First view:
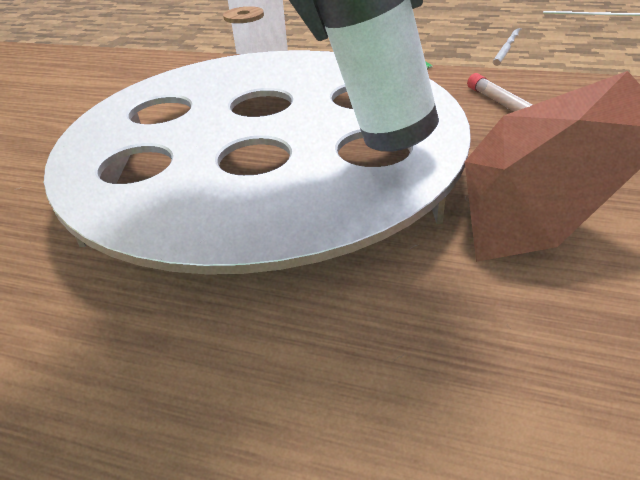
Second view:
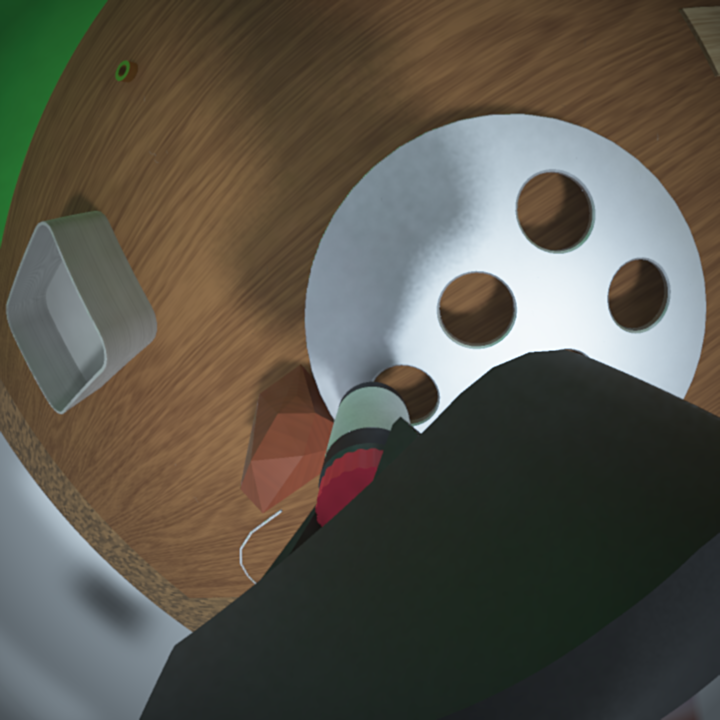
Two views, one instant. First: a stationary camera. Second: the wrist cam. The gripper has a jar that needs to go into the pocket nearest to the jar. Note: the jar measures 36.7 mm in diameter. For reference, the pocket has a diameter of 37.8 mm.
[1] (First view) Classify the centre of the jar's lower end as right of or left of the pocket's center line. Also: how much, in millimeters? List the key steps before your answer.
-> Leading end at (401, 132), pocket at (373, 146)
Gap along the axis ≈ 12.1 mm
Pushed straight in, it lands at (400, 154)
Its miss has a component of 27.3 px right
Scale that way ≈ 1.99 px/mm
Offset = 27.3 / 1.99 = 13.7 mm
Answer: right, 13.7 mm
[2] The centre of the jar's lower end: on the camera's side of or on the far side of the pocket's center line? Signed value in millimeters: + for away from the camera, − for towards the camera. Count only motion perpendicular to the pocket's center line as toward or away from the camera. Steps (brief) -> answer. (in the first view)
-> The first view: leading end at (401, 132), pocket at (373, 146)
The second view: leading end at (372, 413), pocket at (403, 397)
Let g be the gap along the axis, d the offset away from the first view's camera, and s the offset to the right in the first view
s ≈ 13.7 mm
In the first view it looks 6.3 mm out along the axis: 0.87 g + 0.5 d - 0.01 s = 6.3
In the second view it looks -13.9 mm across the axis (right is positive): 0.86 d - 0.51 s = -13.9
Solving: g = 12.0 mm, d = -8.0 mm
Answer: -8.0
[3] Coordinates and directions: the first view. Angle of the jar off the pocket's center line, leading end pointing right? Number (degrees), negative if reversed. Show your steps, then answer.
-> Leading end at (401, 132)
50 mm back along its center line: (372, 31)
If it were straight, that would be at (406, 26)
The difference has a component of 34.5 px left
At about 2.38 px/mm, that's 34.5 / 2.38 = 14.5 mm
Its back end leans asin(14.5 / 50) = 17° that way, so its leading end points right
Answer: +17
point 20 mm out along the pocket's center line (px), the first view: (374, 110)
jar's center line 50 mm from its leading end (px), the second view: (371, 458)
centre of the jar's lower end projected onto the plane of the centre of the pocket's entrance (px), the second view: (376, 401)
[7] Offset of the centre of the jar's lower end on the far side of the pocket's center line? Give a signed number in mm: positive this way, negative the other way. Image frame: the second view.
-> +8.5
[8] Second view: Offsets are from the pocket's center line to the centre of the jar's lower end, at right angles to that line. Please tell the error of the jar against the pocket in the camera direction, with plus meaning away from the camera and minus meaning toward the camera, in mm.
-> +8.5 mm
